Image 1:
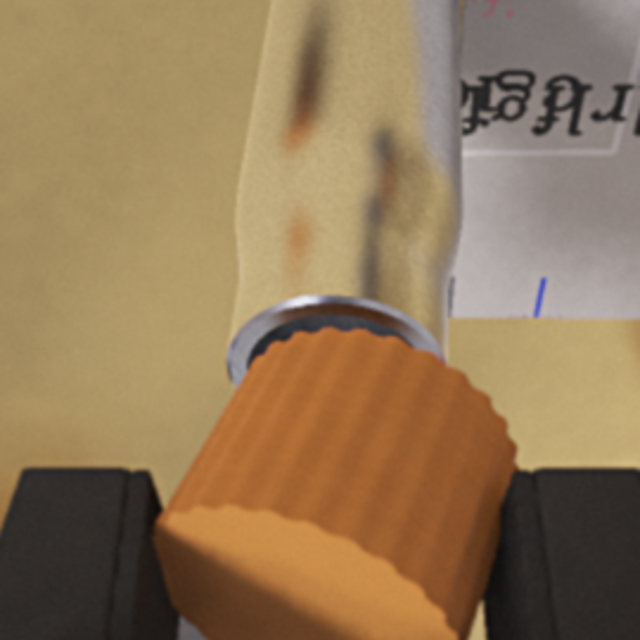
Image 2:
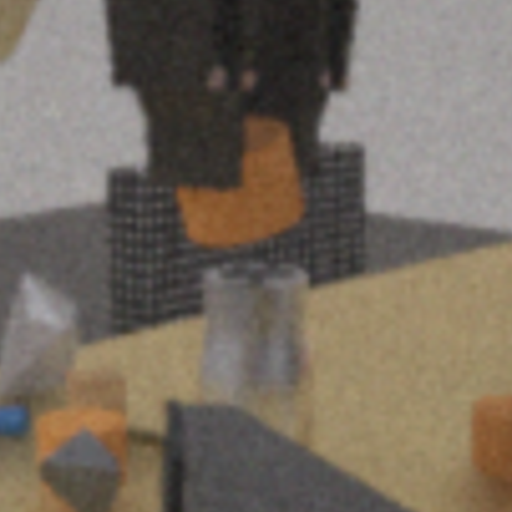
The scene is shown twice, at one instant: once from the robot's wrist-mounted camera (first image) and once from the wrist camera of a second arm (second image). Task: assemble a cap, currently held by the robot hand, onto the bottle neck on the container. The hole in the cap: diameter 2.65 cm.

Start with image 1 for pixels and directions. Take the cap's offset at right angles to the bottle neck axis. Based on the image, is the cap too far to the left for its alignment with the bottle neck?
No
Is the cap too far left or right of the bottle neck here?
right
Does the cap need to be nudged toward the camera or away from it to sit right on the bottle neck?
Away from it
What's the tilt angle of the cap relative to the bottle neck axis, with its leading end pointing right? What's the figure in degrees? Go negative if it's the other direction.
16.6
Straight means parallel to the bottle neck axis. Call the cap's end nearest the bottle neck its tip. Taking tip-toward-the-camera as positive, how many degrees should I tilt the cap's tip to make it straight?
5.5 degrees
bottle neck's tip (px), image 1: [336, 378]
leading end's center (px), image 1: [375, 444]
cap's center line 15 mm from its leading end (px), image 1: [324, 556]
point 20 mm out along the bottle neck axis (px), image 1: [324, 526]
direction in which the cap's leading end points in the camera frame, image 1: [0.35, -0.76, 0.55]
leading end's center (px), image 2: [246, 219]
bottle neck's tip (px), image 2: [256, 274]
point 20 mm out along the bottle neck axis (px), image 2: [256, 195]
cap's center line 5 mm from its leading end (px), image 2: [241, 202]
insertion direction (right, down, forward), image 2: [0.01, 0.96, 0.29]
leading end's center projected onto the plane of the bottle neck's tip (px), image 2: [246, 269]
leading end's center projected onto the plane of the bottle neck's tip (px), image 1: [379, 350]
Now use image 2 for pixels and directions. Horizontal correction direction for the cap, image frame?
right
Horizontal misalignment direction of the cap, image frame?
left
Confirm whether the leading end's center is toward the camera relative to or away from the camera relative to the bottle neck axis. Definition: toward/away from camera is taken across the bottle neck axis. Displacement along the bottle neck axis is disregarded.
away
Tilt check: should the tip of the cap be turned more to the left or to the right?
left
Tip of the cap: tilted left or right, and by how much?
Right by 12.3°
